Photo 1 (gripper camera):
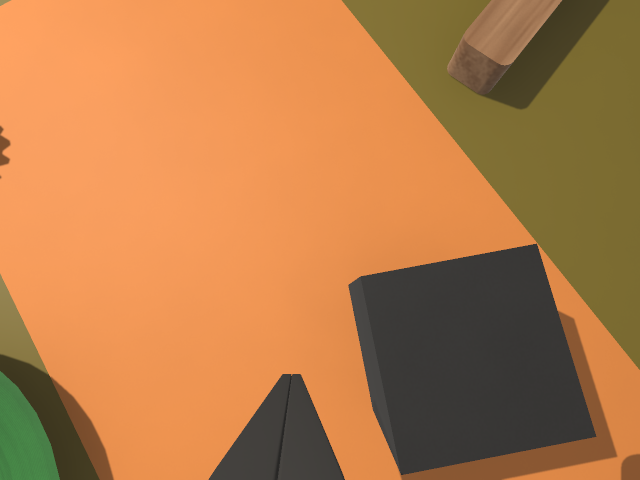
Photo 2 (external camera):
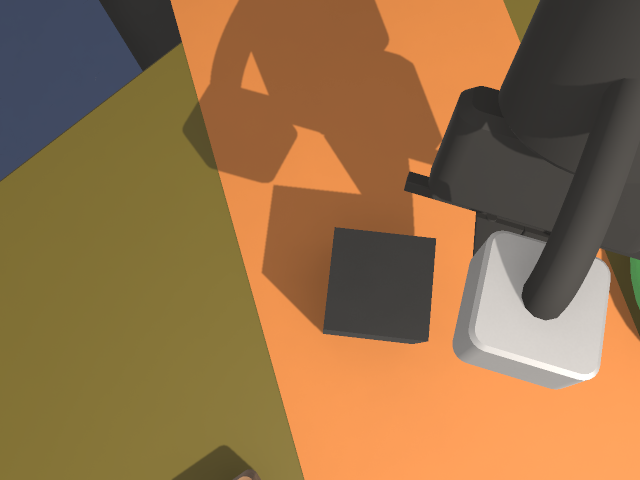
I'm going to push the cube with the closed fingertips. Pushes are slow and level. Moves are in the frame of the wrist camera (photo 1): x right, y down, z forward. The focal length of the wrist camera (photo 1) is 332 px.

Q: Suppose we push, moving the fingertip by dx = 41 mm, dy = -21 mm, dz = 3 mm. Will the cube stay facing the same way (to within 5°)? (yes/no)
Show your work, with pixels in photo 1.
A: The push goes from (292, 381) to (423, 310).
In photo 1, it goes mostly right.
The center of mass is at (440, 341). Projected to the push's height, it's at (463, 349).
The push's line passes above the center of mass.
Pushing right, above the center of mass, turns it clockwise.
Answer: no

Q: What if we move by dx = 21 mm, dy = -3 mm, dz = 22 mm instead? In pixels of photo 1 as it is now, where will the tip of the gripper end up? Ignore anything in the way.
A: (353, 348)
